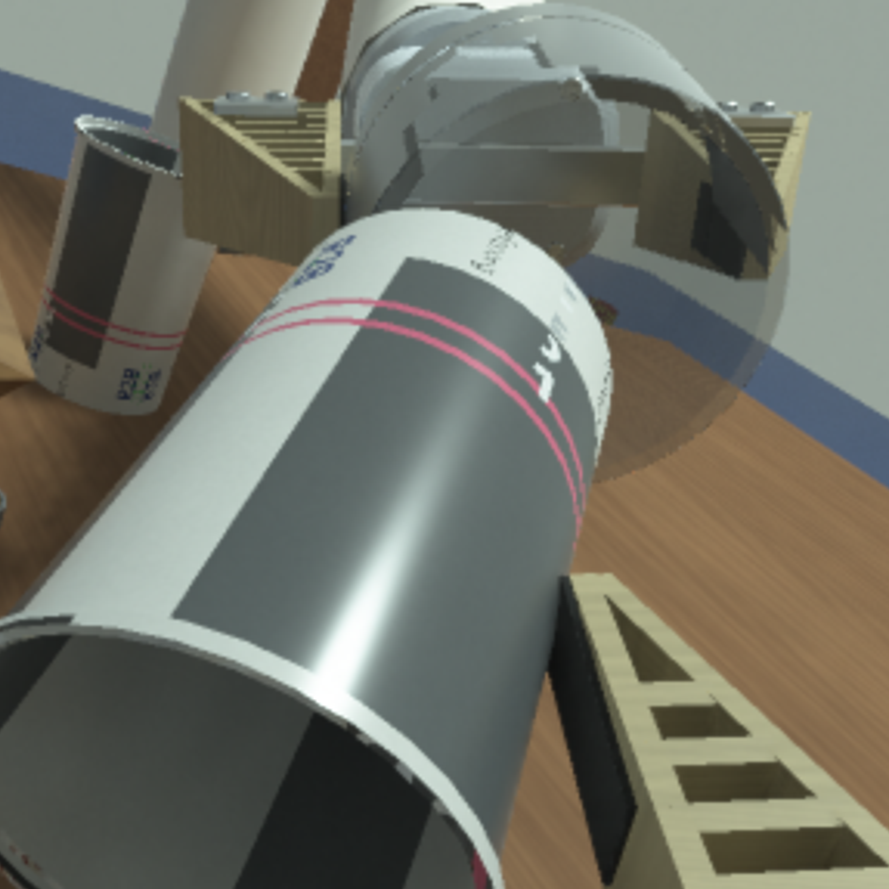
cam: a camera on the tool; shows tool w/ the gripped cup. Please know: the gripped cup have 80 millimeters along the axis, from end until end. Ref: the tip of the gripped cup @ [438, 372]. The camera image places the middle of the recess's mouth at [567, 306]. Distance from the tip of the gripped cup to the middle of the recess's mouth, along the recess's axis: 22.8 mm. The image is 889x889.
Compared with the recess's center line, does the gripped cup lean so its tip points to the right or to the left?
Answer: right
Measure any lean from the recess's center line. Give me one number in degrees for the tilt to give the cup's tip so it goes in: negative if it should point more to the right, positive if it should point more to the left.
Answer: +21°
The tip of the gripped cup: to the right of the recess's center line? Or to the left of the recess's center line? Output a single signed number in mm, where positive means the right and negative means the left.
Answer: -19.7
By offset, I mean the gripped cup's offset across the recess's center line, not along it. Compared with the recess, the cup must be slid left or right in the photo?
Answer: Right
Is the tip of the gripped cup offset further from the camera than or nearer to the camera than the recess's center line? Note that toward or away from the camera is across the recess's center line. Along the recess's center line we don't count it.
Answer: nearer
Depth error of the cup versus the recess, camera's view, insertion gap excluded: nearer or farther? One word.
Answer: nearer
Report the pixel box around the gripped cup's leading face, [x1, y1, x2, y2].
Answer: [279, 209, 611, 508]
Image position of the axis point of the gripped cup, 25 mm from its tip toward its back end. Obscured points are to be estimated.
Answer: [382, 483]
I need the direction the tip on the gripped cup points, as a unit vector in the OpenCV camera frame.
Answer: [0.32, -0.66, 0.68]
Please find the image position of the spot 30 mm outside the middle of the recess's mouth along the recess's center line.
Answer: [605, 404]
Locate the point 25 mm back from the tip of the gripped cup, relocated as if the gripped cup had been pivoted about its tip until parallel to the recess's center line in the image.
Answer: [455, 472]
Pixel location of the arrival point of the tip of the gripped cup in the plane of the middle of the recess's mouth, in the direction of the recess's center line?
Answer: [426, 300]
